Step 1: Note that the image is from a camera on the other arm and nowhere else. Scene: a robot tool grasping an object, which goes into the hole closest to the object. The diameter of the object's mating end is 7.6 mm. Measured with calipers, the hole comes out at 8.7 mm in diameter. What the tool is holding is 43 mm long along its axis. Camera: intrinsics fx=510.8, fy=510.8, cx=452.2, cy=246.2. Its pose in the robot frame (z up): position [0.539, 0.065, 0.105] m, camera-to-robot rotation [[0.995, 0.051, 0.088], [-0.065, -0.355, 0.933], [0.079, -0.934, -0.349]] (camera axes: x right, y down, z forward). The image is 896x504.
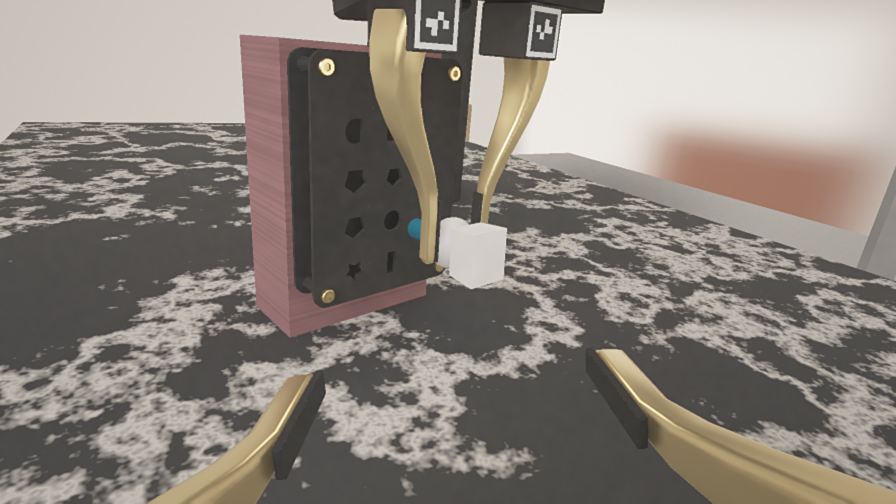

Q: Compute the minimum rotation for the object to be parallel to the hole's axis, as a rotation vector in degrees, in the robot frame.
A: [2, 2, 3]
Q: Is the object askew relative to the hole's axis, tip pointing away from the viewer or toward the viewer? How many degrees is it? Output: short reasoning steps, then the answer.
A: If it were straight, the object would be seen about 43° from end-on
It's seen about 39° from end-on
Its rear end leans 43 - 39 = 4° toward the viewer, so its tip points away from the viewer
Answer: 4° away
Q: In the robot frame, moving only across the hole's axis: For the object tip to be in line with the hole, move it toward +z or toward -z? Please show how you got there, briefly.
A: Move toward the bottom of the picture ≈ 1.2 mm, along [-0.37, -0.29, -0.88]
Move away from the viewer ≈ 0.6 mm, along [0.69, 0.55, -0.47]
z: 1.2 × -0.88 + 0.6 × -0.47 = -1.3 mm
Answer: -z
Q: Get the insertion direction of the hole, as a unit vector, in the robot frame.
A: [-0.62, 0.78, 0.00]
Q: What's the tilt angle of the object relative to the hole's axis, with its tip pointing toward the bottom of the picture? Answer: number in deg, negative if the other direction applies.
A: 1
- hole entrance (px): (392, 220)
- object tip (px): (415, 227)
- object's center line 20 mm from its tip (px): (446, 240)
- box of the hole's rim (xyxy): [384, 210, 401, 230]
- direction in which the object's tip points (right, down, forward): [-0.63, -0.27, 0.73]
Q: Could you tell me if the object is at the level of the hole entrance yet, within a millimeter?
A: no
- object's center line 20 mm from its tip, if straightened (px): (448, 243)
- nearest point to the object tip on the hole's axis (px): (415, 231)
